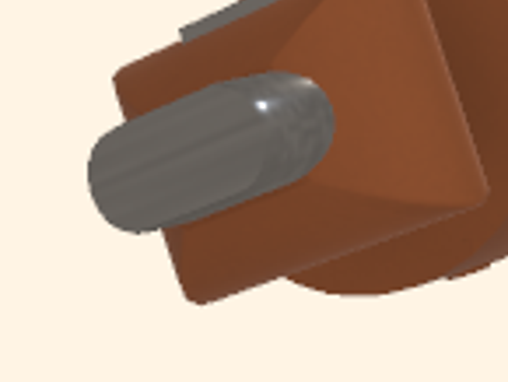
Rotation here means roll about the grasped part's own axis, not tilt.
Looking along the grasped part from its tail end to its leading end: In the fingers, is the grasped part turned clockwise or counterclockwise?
Clockwise
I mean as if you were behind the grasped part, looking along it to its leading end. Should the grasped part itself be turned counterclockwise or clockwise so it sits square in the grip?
Counterclockwise
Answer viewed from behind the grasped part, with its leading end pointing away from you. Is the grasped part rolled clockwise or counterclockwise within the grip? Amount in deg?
Clockwise, 12 deg
